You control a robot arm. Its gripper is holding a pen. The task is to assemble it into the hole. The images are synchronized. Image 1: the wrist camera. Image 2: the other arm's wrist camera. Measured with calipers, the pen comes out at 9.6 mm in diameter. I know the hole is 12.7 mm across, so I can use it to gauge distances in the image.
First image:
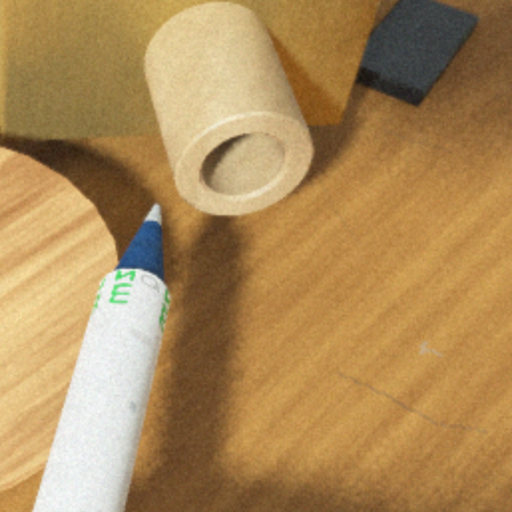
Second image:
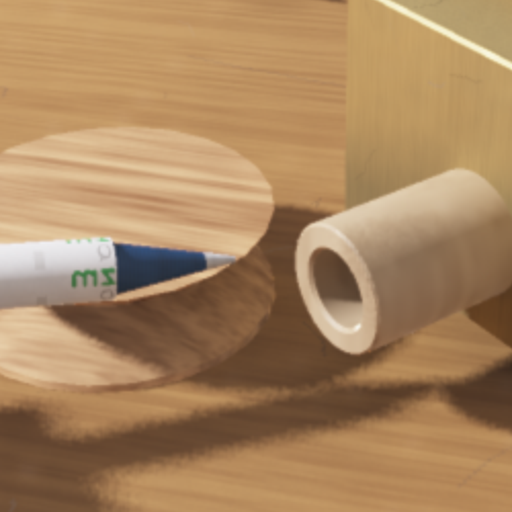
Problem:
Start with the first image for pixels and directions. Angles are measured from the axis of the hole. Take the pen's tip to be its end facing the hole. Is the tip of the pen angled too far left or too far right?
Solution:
Too far right
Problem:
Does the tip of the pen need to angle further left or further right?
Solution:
Further left
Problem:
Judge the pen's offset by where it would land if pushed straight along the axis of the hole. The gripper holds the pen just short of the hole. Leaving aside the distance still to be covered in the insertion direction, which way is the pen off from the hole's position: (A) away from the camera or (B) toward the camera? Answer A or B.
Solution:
B
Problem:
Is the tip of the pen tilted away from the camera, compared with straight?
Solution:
Yes
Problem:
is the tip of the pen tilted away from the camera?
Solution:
yes
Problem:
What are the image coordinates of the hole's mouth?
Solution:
(244, 167)
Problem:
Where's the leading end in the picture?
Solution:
(157, 207)
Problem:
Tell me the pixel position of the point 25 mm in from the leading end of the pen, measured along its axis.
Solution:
(126, 326)
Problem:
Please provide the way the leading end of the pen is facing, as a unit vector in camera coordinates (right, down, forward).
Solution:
[0.25, -0.69, 0.68]
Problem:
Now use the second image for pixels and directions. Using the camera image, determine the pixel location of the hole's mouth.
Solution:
(334, 290)
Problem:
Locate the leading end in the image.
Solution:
(234, 259)
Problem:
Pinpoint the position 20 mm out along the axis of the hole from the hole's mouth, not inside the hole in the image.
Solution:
(223, 336)
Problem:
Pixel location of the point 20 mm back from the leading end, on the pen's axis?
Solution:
(106, 269)
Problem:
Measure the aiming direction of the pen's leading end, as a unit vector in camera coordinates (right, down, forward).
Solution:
[0.97, -0.09, 0.24]
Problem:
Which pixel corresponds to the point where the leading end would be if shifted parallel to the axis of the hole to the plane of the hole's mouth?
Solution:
(277, 242)
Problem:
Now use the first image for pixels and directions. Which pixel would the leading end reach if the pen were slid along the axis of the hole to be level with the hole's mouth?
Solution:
(147, 169)
